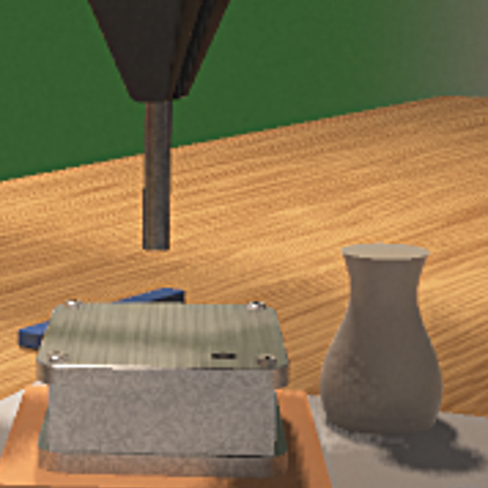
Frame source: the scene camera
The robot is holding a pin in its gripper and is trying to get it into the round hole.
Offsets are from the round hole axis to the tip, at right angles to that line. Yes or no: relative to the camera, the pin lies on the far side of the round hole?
No
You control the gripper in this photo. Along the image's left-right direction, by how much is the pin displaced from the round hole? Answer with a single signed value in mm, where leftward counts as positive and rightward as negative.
+16.3 mm
